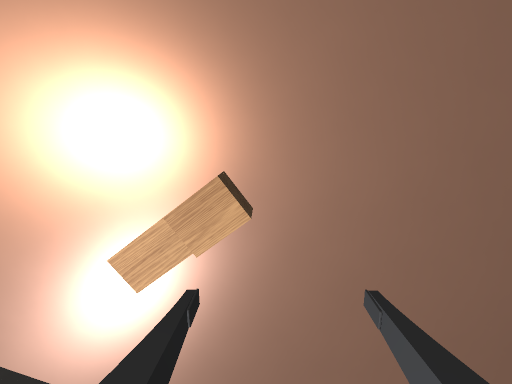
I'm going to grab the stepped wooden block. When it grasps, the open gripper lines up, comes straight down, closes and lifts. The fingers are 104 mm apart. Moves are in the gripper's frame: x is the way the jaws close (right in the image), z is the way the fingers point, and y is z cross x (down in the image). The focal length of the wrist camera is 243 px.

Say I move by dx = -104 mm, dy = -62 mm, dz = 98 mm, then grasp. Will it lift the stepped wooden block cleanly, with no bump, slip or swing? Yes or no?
No

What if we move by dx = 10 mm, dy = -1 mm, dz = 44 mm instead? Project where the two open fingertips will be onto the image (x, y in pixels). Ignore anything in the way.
(225, 261) and (354, 261)

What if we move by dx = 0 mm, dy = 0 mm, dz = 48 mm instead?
(214, 260) and (340, 260)

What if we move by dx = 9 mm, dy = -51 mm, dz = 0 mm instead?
(208, 220) and (385, 219)
